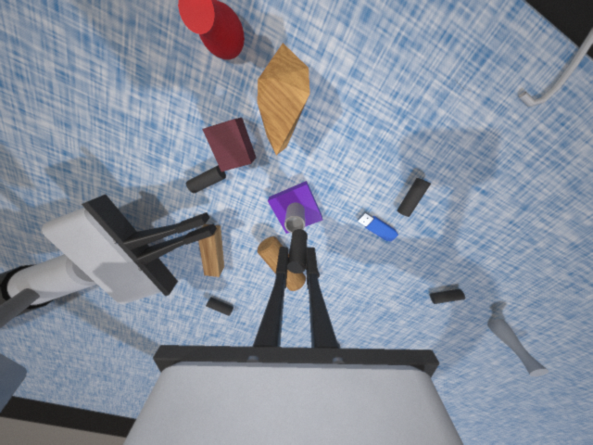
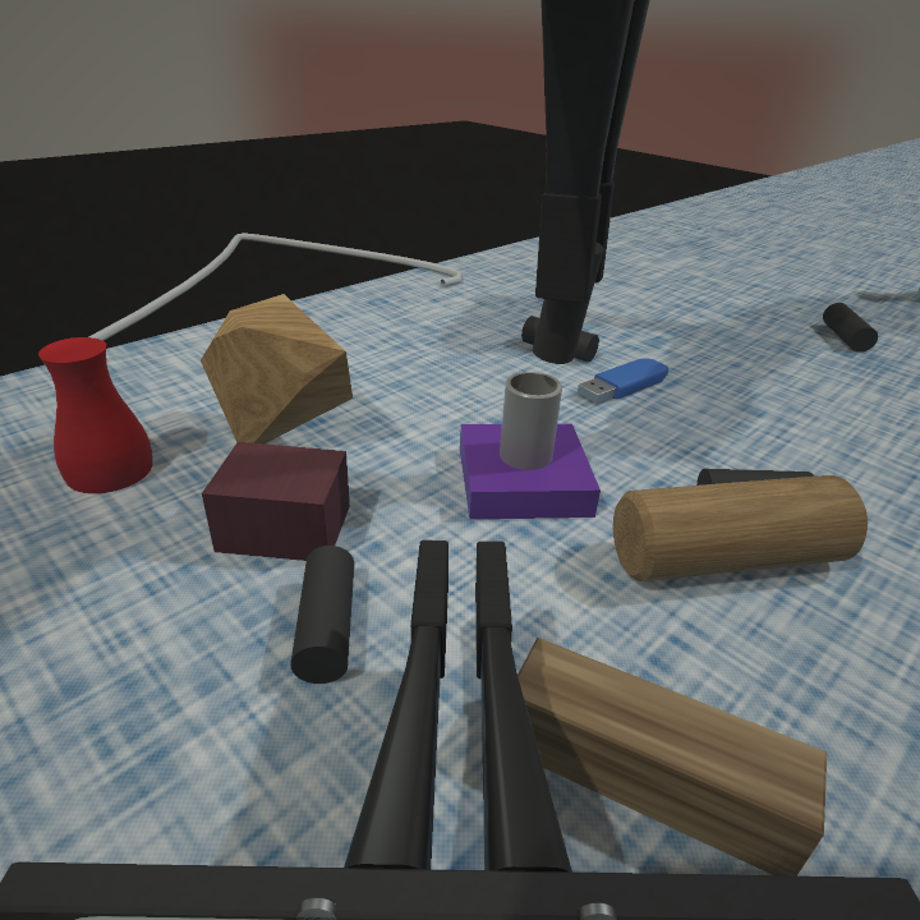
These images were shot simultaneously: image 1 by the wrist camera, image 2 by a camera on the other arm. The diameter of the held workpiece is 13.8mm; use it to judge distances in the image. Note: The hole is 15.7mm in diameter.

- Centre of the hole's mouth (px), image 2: (534, 383)

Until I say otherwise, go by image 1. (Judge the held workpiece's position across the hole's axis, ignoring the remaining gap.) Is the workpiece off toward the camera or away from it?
away

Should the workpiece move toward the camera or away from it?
toward
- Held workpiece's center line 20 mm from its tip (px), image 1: (298, 251)
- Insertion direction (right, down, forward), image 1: [0.03, -0.51, 0.86]
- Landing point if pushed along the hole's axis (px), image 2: (549, 380)
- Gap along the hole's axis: 0.0099 m

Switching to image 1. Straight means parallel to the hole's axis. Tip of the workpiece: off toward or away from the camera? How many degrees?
Toward, 7.0°

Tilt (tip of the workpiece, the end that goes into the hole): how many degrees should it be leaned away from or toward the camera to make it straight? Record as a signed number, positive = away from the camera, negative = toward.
7.0°
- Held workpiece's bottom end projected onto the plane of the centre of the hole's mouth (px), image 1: (299, 229)

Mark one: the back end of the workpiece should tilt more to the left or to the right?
right
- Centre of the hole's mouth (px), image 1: (294, 225)
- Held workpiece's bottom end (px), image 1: (299, 235)
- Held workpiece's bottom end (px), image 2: (553, 352)
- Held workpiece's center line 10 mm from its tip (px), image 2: (560, 325)
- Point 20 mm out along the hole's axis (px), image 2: (540, 326)
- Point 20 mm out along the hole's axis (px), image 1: (293, 237)
